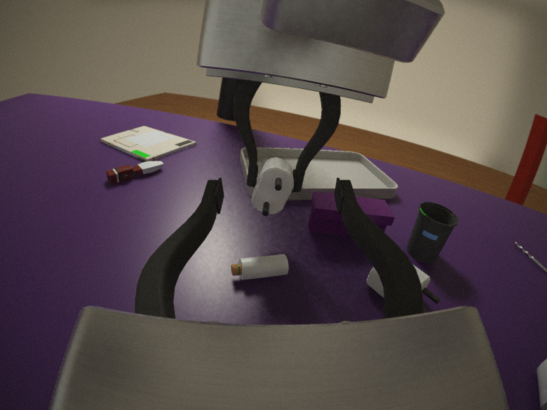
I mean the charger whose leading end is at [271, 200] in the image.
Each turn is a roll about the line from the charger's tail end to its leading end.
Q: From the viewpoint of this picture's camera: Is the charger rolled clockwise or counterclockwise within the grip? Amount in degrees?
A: clockwise, 16.6°
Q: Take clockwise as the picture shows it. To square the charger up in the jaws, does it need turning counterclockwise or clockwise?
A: counterclockwise
